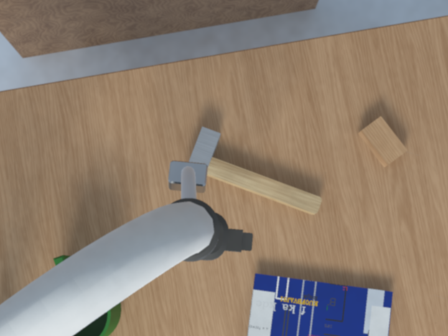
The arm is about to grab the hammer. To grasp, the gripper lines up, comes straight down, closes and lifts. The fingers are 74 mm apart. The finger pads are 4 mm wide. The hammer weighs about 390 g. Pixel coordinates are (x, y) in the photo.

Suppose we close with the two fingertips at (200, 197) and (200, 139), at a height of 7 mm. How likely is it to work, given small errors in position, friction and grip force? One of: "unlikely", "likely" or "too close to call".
unlikely
